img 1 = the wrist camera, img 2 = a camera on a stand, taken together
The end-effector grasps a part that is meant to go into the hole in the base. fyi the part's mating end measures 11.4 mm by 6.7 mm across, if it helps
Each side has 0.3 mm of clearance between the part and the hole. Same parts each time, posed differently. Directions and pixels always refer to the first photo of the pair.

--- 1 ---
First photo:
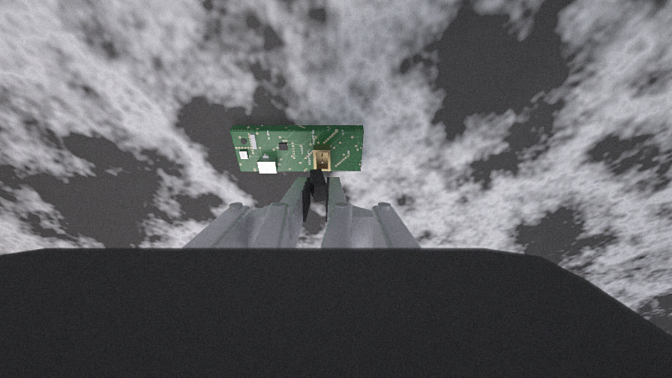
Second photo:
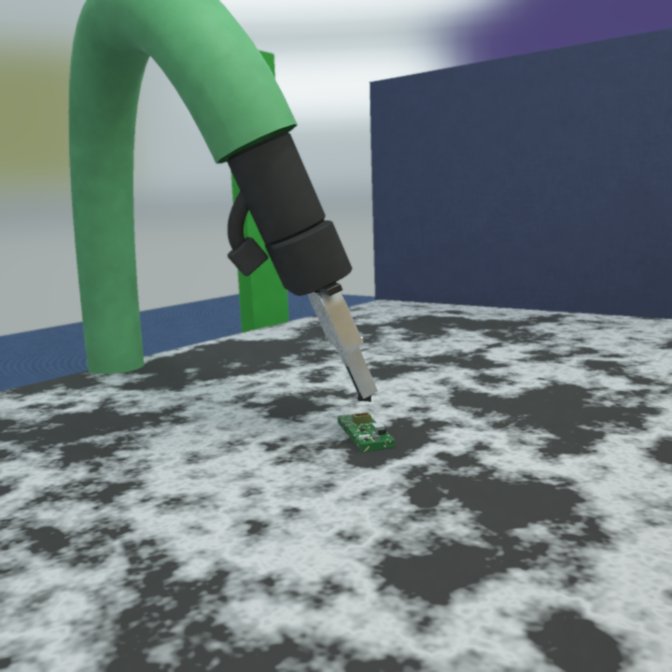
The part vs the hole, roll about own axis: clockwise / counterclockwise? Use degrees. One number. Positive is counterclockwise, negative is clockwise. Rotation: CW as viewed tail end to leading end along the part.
-2

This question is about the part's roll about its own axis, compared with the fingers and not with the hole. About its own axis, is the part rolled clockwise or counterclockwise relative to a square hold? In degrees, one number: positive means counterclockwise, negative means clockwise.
-4

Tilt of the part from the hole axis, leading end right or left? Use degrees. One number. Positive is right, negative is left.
-16

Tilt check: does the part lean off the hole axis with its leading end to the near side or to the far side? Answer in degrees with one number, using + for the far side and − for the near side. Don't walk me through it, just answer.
-10
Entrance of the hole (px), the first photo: (322, 160)

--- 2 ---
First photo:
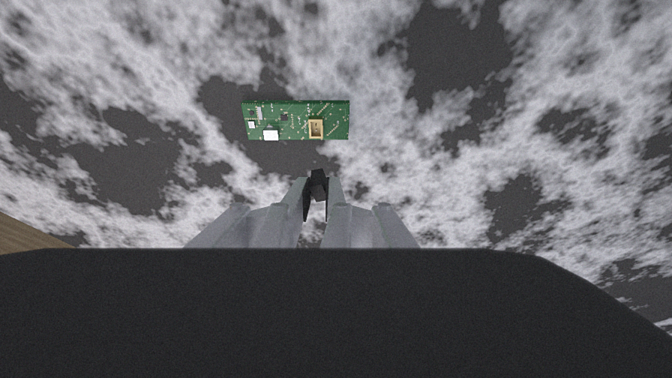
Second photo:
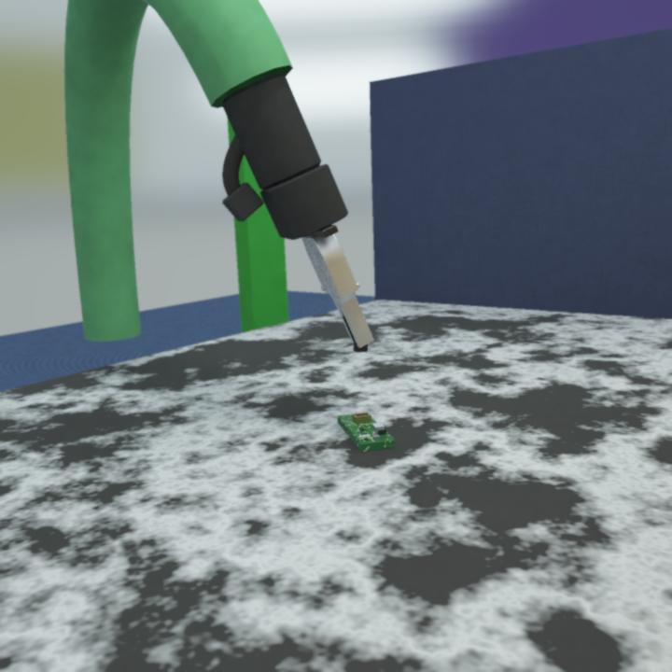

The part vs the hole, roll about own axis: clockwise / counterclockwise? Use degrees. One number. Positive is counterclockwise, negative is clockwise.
16

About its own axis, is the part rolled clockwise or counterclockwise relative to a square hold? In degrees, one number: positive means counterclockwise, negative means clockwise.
16

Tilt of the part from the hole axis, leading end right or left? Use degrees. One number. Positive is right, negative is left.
-1

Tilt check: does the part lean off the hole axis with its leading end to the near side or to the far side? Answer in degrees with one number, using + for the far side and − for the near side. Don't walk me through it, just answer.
-9
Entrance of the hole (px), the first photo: (315, 129)

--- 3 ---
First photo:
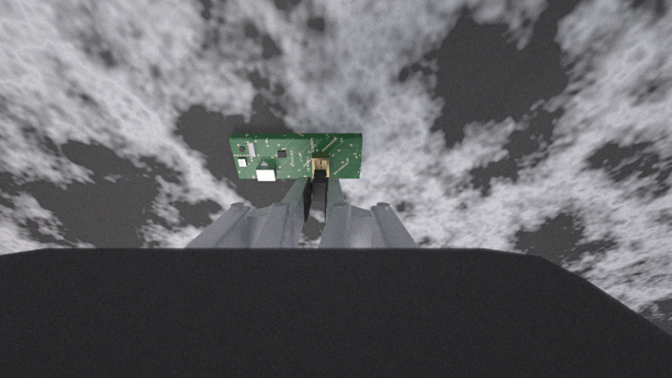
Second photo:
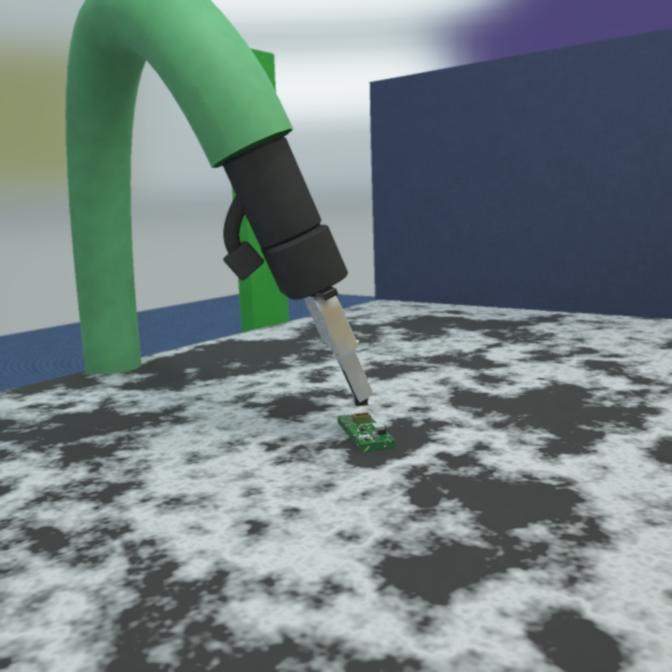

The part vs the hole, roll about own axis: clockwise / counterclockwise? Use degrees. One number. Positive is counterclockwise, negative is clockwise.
0

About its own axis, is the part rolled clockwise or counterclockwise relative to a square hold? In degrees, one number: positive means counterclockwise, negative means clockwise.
0

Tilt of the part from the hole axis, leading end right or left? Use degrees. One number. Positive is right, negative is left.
0

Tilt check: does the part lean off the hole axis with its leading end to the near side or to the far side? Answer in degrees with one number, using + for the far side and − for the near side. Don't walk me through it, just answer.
0
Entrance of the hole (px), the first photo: (320, 168)

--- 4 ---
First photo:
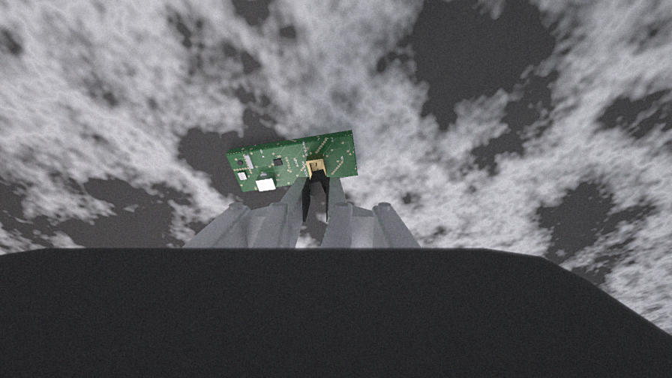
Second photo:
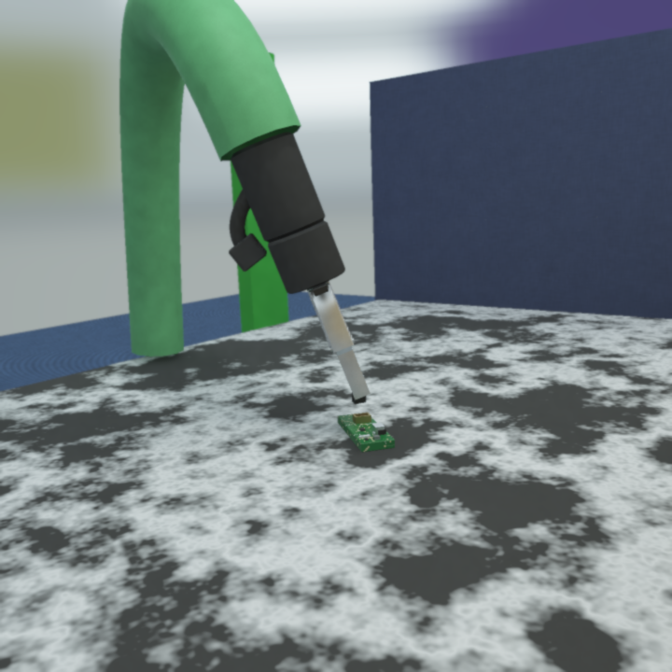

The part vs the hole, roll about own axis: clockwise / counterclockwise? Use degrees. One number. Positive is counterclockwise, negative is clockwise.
9

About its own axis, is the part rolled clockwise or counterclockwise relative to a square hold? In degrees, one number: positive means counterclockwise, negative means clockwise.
18

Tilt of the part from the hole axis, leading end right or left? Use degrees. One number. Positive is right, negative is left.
6

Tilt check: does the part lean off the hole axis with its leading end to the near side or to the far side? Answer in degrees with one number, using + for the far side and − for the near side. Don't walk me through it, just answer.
-1
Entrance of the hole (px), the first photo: (316, 170)
